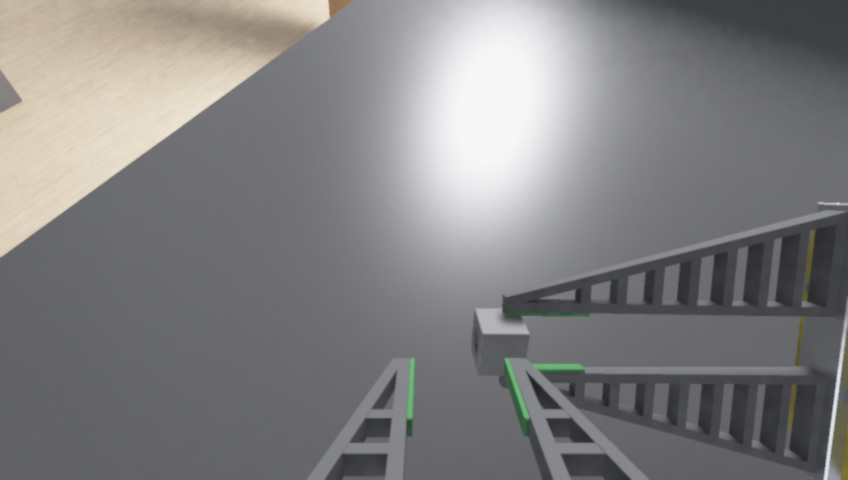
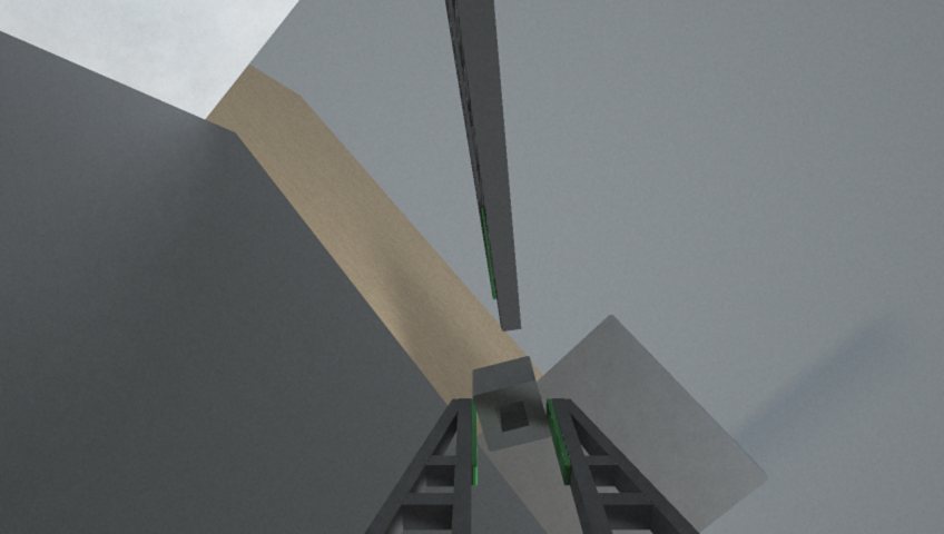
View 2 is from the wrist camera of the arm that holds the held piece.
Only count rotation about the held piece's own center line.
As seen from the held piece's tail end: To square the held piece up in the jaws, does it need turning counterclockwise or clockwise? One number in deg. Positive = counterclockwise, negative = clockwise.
-15.5
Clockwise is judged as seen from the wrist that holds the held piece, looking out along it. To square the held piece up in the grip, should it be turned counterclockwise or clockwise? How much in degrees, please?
15.5° clockwise
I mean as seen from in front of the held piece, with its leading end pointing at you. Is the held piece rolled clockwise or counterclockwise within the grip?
Clockwise
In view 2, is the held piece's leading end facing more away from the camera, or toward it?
Away
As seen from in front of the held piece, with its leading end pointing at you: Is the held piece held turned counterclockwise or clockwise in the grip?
Clockwise
